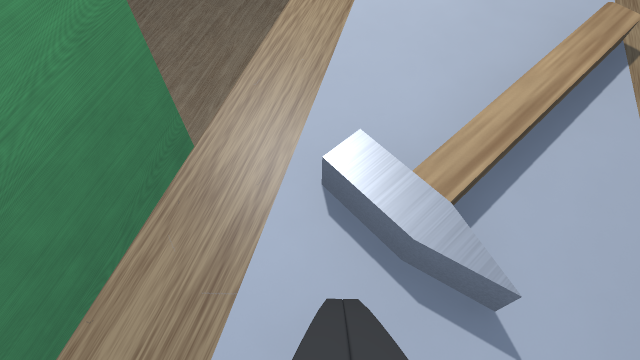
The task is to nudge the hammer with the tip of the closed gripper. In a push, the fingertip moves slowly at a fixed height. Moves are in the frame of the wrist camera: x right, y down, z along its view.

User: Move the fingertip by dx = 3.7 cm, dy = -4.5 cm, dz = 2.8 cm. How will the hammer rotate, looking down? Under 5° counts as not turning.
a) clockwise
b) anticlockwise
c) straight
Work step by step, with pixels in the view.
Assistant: The push goes from (342, 304) to (410, 199).
In the view, it goes mostly up.
The center of mass is at (419, 192).
The push's line passes through the center of mass.
Pushing up, through the center of mass, slides it with almost no turn.
Answer: c
